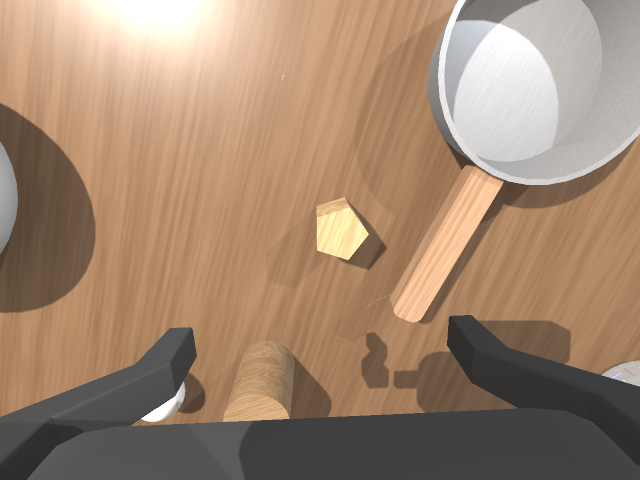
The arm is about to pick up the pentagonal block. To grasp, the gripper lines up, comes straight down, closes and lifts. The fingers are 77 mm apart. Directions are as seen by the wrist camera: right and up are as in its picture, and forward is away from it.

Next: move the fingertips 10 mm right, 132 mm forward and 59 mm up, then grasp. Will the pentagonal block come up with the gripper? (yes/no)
no
